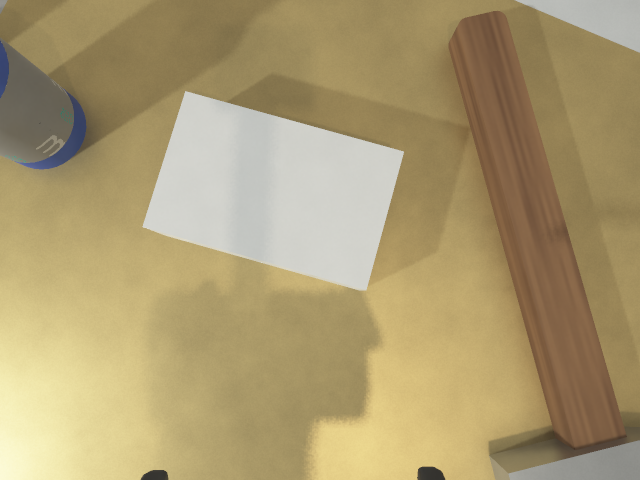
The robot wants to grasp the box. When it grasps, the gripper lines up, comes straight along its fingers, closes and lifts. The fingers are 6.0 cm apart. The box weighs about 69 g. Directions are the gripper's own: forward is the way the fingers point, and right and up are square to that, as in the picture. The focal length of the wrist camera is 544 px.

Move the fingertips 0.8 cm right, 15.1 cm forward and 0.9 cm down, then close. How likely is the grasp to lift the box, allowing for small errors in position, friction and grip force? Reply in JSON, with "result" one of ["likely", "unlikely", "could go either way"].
{"result": "unlikely"}
